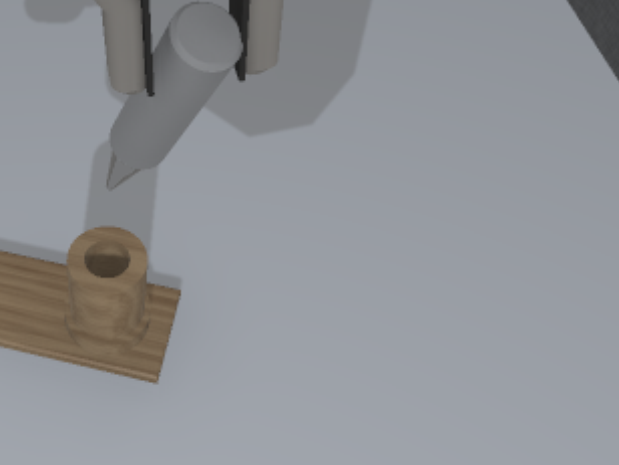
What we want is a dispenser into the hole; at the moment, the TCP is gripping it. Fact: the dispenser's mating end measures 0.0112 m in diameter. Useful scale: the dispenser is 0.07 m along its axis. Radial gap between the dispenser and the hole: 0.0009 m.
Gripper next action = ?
Swing the dispenser's tail end 14° to the left and 16° further from the camera, pivoting on its lower end. Move the dispenser 0.7 mm to the left and 4.0 mm nearer to the camera. Then guide it straight in.
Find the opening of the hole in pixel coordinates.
(107, 258)
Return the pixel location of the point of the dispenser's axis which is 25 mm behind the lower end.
(137, 143)
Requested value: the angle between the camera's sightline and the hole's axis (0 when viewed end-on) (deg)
35
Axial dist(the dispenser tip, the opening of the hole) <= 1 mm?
No
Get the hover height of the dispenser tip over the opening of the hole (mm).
26.9
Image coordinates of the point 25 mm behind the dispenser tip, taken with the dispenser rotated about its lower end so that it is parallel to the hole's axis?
(110, 115)
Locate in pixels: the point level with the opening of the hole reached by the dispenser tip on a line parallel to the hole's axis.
(109, 247)
